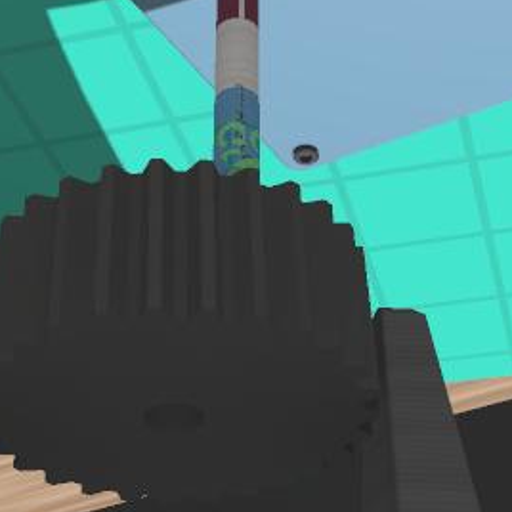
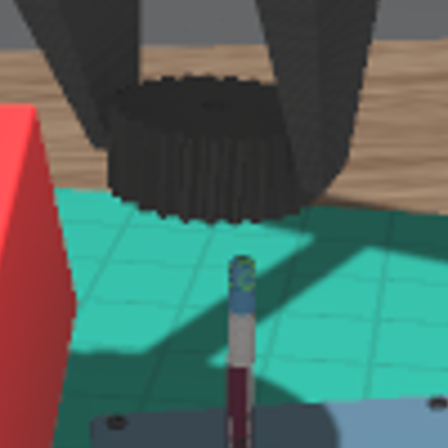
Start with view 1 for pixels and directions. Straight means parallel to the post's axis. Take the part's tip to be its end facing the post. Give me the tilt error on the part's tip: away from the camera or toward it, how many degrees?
Away from the camera, 1.5°
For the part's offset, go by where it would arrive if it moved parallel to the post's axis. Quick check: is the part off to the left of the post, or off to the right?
It's off to the left.
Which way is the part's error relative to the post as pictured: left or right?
Left
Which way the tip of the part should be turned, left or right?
It should be turned to the right.
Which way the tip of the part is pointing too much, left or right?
It points too much to the left.
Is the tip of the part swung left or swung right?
It's swung left.
